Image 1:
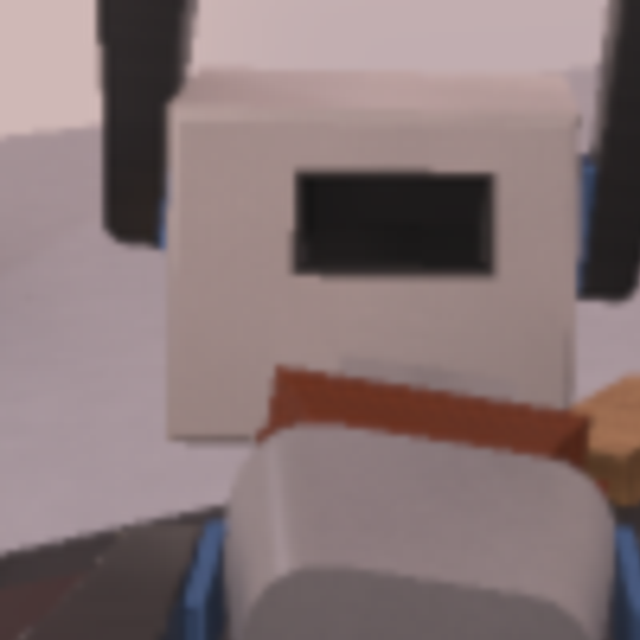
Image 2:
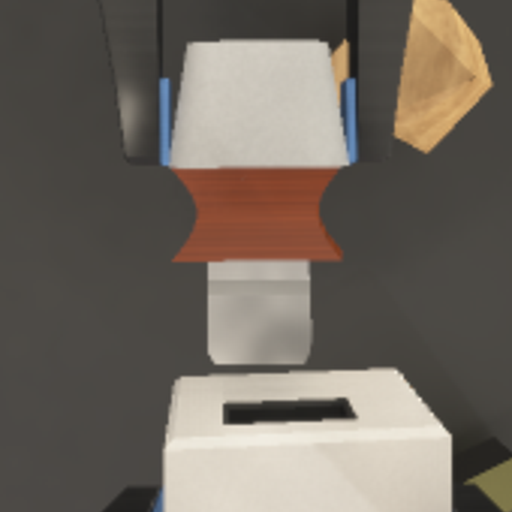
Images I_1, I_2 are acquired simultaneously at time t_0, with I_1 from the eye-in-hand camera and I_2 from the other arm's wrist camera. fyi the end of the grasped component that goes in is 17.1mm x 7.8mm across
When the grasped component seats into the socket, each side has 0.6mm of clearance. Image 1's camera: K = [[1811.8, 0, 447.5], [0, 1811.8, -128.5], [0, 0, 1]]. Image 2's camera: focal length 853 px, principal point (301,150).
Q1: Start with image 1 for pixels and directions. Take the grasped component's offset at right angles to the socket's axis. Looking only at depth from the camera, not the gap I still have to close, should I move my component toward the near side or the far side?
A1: Toward the near side.
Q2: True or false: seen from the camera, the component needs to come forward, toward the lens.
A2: True
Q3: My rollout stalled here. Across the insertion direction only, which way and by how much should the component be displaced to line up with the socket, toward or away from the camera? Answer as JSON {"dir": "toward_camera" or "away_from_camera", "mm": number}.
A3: {"dir": "toward_camera", "mm": 16.3}
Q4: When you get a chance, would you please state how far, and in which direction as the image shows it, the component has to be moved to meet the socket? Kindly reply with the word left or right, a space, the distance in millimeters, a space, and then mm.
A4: left 3.7 mm
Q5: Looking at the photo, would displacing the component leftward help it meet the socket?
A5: Yes
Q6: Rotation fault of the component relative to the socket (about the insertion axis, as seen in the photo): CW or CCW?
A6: CW
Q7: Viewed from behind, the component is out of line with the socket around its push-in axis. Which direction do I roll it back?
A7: Counterclockwise
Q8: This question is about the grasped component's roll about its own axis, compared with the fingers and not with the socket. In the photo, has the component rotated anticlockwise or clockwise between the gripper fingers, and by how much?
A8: It has rotated 8° clockwise between the fingers.
